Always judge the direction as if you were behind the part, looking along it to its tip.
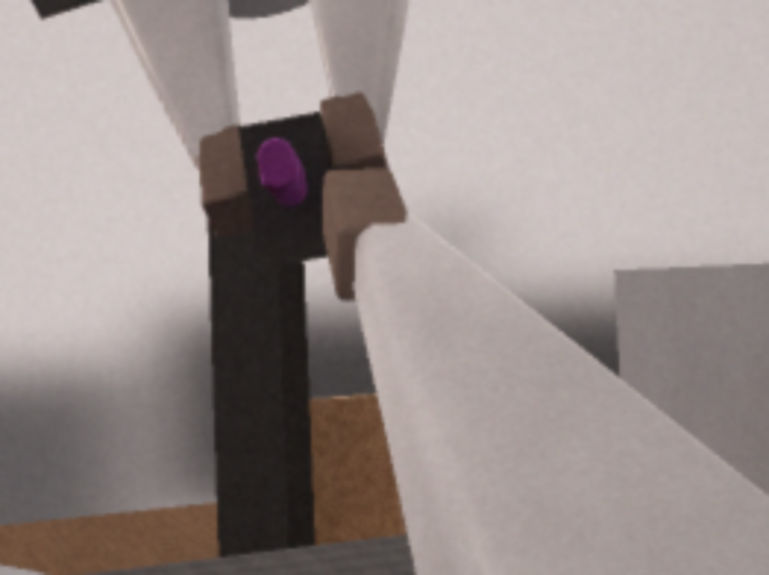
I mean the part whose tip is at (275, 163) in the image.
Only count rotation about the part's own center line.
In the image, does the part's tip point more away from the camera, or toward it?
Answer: Toward
